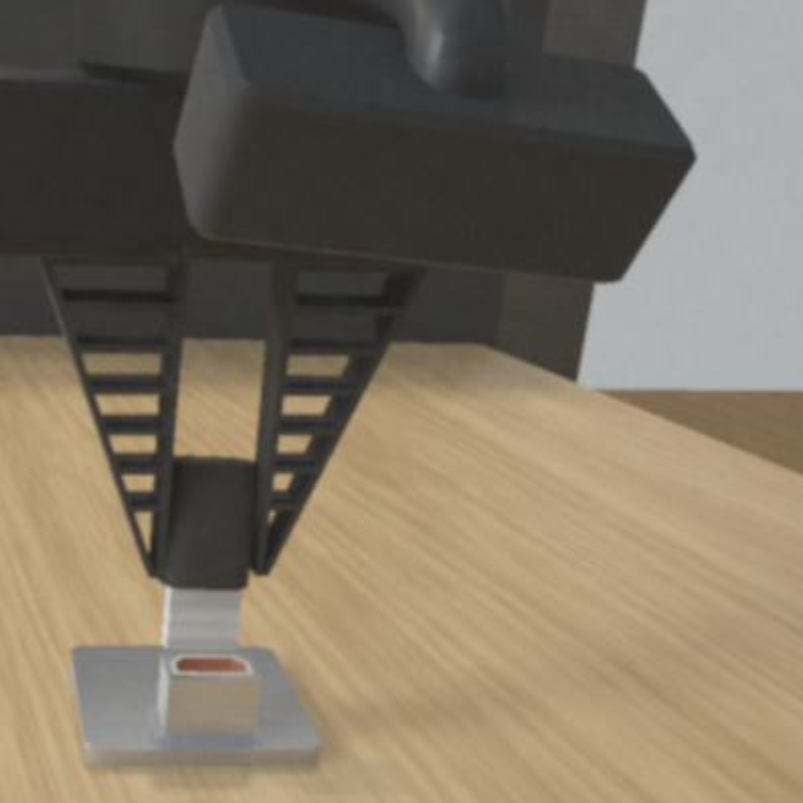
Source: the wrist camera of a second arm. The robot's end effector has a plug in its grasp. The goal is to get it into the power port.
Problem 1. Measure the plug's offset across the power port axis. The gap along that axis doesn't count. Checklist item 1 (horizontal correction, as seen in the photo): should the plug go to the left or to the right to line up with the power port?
Right

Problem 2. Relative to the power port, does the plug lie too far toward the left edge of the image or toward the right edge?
It lies too far toward the left edge.

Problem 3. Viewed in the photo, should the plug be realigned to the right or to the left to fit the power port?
Right

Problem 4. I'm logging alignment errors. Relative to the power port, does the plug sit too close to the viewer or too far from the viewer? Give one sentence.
It sits too close to the viewer.

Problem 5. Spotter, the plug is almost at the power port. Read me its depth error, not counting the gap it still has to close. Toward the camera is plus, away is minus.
+11.0 mm

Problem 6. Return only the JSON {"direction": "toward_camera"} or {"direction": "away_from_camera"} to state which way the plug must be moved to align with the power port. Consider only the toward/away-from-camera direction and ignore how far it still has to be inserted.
{"direction": "away_from_camera"}

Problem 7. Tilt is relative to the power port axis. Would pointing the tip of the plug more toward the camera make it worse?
Yes
